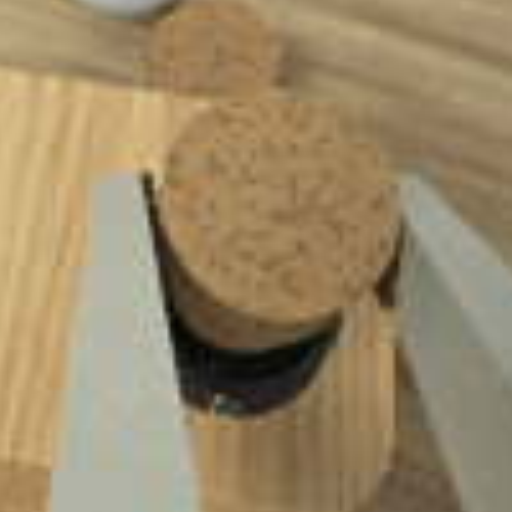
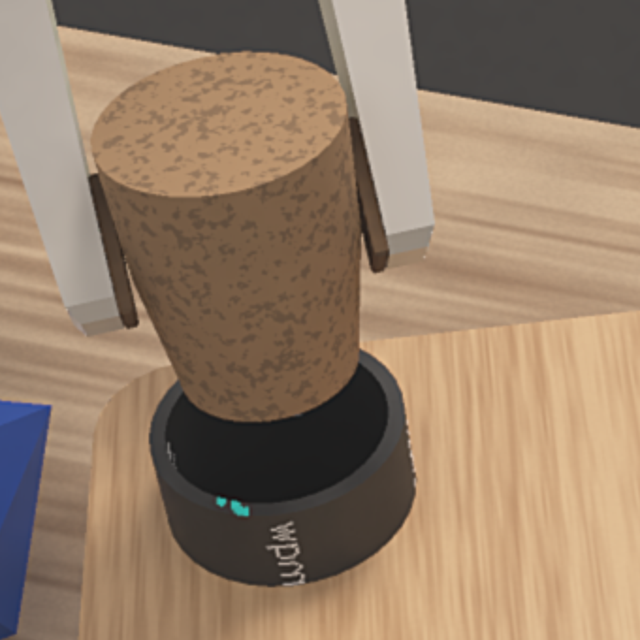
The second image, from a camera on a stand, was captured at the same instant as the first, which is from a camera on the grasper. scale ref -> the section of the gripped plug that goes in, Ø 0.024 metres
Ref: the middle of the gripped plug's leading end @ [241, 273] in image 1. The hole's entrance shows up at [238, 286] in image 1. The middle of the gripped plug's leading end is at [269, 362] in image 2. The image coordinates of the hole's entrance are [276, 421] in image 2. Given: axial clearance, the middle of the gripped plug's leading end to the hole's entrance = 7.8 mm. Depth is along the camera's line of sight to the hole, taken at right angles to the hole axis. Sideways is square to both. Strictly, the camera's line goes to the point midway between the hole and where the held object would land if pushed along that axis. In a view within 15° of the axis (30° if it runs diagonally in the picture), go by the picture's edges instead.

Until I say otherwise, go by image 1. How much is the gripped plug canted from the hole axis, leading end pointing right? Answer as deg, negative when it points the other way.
-1.8
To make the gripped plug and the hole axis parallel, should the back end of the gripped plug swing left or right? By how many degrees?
Left, 1.8 deg
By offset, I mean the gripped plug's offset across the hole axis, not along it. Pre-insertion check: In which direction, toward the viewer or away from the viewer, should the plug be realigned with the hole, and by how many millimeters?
Away from the viewer, 1.1 mm
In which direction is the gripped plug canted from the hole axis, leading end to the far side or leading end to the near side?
Far side
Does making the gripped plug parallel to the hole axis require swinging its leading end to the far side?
No
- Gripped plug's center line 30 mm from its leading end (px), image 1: [278, 200]
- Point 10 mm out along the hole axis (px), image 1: [247, 260]
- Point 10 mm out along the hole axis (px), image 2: [262, 354]
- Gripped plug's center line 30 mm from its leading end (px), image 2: [219, 126]
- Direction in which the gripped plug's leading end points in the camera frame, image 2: [0.12, 0.76, 0.64]
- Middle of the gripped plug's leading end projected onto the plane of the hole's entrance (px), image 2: [280, 415]
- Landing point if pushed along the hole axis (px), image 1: [234, 293]
